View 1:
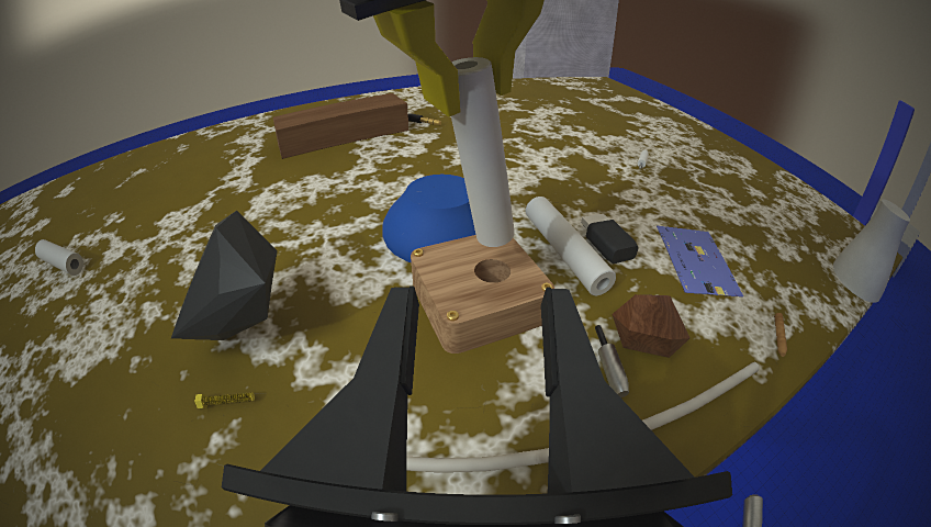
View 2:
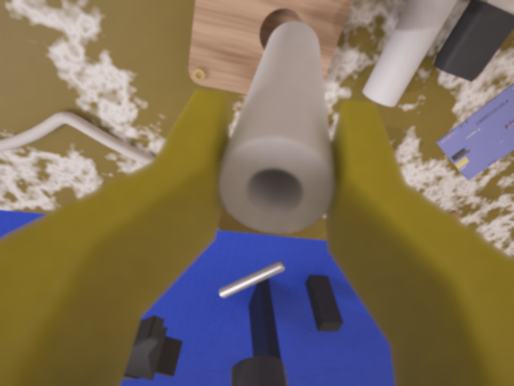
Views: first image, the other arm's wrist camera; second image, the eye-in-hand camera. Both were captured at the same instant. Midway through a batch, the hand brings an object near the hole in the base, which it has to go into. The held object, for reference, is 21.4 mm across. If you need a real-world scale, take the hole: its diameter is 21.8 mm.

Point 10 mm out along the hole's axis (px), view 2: (285, 39)
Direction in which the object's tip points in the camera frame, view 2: [0.12, -0.61, 0.78]
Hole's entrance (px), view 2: (282, 34)
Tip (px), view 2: (293, 50)
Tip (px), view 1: (495, 233)
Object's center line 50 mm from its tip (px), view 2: (287, 94)
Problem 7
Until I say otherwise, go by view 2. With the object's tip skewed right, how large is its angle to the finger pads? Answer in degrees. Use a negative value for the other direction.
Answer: 1
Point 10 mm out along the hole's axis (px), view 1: (493, 257)
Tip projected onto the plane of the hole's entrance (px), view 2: (282, 34)
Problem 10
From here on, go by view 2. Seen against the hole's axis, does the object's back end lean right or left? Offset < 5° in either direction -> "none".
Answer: Left
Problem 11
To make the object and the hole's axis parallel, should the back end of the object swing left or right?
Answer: Right
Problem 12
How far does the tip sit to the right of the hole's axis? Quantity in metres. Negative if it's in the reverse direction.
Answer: 0.000
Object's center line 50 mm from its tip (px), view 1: (482, 157)
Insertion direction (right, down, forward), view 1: [-0.02, 0.77, 0.63]
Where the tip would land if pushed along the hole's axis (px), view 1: (492, 270)
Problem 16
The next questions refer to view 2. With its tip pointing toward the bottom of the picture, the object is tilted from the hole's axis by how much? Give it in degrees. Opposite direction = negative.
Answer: 1
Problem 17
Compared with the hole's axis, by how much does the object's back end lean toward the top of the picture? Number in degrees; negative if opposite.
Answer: 1
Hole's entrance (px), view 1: (492, 270)
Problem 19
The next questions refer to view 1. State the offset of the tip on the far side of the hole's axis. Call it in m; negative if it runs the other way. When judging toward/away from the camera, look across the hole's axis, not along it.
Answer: 0.000
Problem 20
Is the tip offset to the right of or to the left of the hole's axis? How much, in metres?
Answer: 0.000 m
